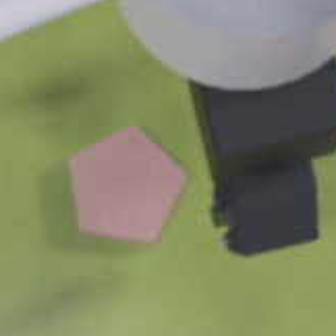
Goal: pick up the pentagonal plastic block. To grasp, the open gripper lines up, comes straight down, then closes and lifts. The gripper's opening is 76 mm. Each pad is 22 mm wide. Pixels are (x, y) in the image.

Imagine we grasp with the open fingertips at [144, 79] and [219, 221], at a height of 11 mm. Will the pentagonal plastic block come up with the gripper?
No
